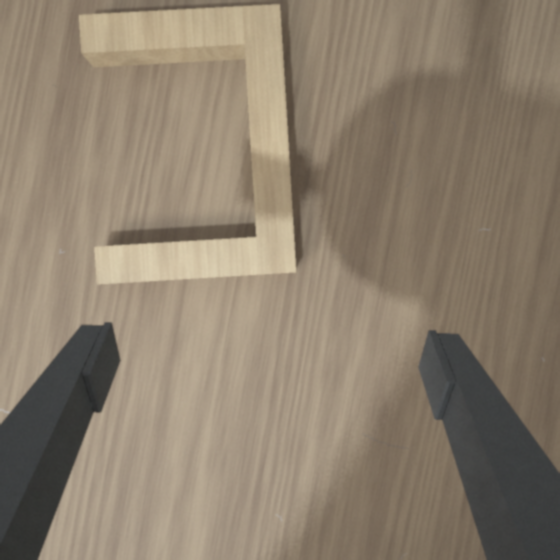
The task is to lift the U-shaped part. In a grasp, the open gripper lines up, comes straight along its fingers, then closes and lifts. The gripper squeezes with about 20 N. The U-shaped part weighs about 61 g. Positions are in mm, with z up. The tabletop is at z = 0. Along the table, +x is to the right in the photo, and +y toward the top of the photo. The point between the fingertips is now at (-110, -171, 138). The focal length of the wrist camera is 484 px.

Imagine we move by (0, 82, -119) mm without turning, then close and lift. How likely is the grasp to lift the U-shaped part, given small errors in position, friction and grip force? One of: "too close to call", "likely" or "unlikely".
too close to call
